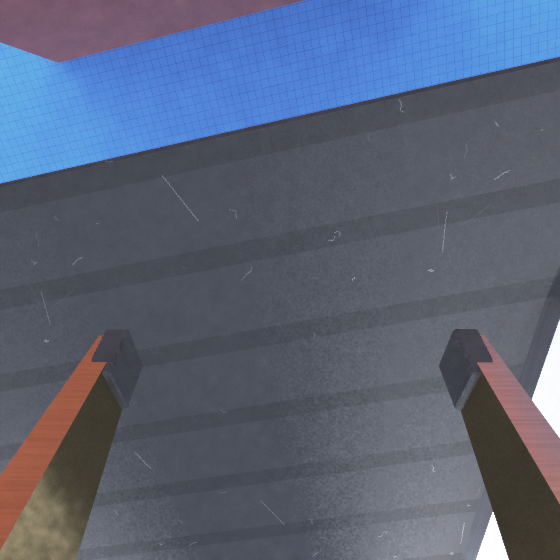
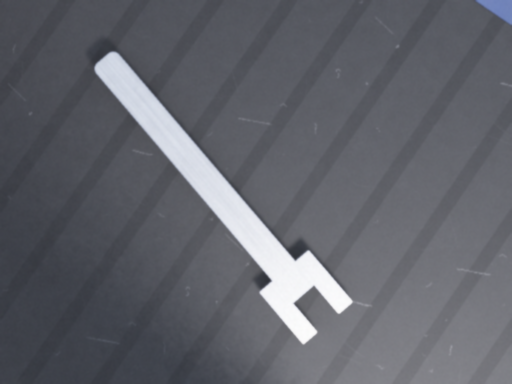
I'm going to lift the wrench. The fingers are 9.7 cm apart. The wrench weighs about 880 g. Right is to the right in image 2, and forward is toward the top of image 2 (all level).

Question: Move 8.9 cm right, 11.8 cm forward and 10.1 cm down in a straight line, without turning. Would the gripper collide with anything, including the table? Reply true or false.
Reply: true
